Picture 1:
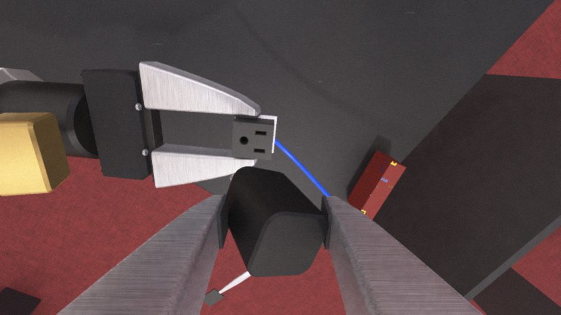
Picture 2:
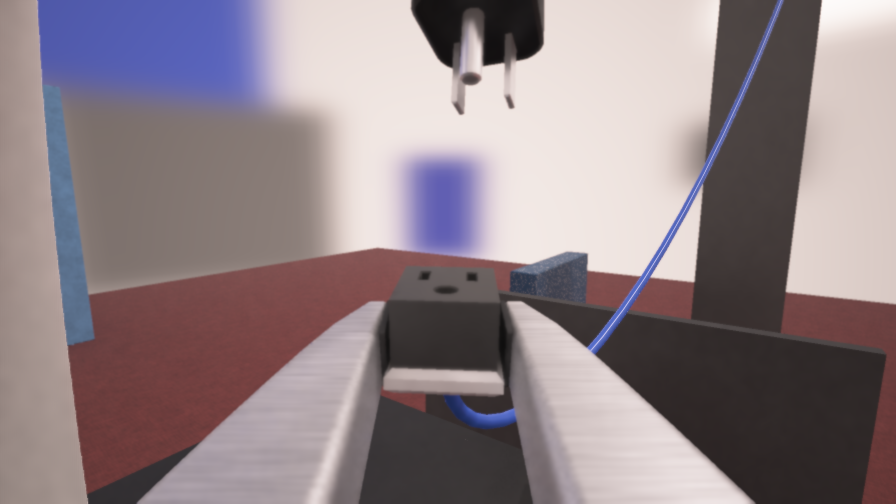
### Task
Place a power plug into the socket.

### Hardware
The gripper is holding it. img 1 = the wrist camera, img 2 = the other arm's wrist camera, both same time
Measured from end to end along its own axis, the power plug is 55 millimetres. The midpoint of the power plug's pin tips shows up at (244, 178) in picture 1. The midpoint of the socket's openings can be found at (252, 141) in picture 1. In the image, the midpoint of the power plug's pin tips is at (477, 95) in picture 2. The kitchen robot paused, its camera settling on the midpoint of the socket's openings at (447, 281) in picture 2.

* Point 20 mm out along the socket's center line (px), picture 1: (249, 151)
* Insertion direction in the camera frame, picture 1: [-0.01, -0.36, 0.93]
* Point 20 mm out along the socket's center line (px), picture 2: (447, 204)
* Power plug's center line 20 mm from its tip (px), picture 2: (480, 17)
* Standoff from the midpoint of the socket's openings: 45 mm
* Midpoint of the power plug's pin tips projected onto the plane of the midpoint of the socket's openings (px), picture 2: (472, 282)
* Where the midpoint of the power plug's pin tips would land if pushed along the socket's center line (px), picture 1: (251, 150)
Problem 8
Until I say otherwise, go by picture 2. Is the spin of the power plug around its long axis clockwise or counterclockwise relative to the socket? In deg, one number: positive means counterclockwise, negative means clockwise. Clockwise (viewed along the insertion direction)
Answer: -16
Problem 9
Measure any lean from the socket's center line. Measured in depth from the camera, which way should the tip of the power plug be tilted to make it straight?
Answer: Away from the camera
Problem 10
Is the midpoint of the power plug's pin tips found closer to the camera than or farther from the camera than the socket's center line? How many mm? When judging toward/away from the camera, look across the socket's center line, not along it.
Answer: 0 mm
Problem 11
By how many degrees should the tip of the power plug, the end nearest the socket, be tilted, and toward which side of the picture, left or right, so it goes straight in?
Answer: 2° to the right
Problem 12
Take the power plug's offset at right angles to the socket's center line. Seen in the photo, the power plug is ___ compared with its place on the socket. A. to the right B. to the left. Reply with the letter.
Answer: A
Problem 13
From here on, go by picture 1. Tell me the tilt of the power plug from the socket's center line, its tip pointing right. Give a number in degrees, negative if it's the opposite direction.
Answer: -24
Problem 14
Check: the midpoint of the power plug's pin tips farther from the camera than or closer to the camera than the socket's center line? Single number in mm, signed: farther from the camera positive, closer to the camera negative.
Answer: 6
